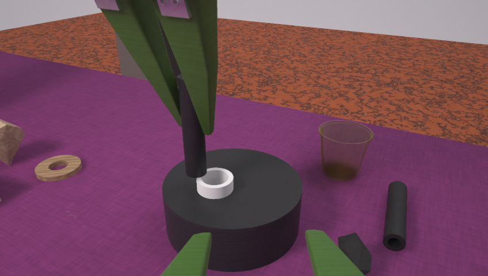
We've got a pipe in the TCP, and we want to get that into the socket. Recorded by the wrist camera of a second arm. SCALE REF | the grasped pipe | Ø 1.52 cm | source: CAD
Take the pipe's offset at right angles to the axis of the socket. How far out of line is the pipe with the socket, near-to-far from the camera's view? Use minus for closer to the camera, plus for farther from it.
+5.3 mm
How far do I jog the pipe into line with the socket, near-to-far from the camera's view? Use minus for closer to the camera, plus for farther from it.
-5.3 mm
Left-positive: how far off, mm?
13.0 mm
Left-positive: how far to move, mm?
-13.0 mm
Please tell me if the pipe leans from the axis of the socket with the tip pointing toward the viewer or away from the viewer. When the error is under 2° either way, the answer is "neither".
neither
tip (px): (196, 172)
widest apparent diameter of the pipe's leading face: 21 px
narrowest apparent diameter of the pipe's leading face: 11 px
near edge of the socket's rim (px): (215, 185)
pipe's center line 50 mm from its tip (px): (191, 108)
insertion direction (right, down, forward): [-0.01, 0.89, 0.46]
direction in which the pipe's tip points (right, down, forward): [0.00, 0.89, 0.46]
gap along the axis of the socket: 2.0 mm
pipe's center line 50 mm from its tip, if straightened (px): (192, 108)
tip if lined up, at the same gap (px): (214, 175)
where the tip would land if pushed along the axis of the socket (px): (196, 174)
